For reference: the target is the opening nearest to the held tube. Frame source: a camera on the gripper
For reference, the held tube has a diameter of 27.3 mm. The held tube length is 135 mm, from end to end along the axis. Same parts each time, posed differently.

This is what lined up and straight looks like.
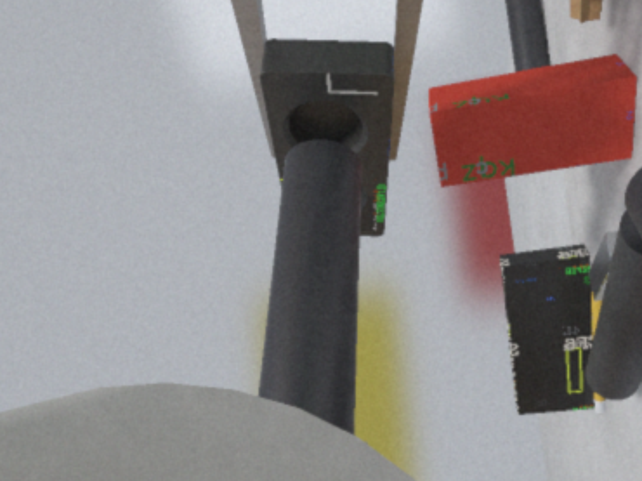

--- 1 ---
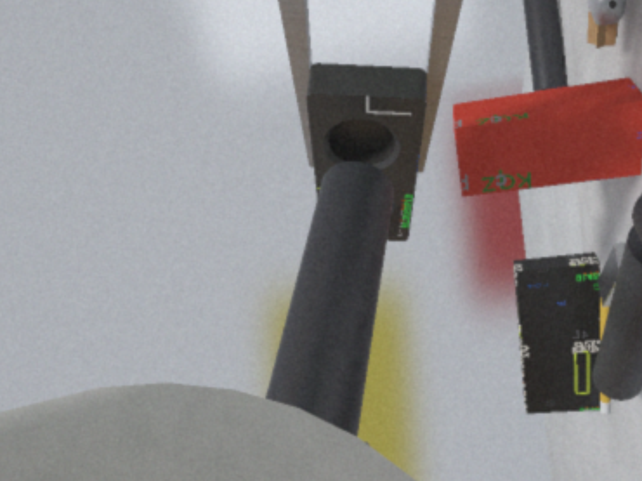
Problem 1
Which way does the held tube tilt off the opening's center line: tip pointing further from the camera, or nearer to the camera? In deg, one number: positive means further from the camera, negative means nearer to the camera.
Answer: 7
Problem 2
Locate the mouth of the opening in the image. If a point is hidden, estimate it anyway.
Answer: (361, 147)

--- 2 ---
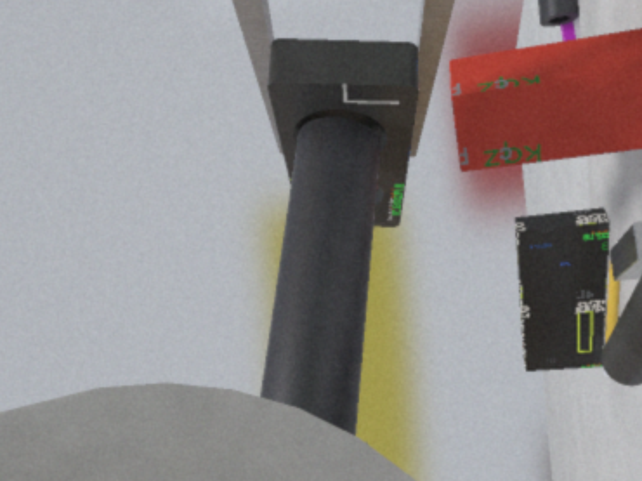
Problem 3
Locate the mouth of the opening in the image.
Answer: (340, 138)
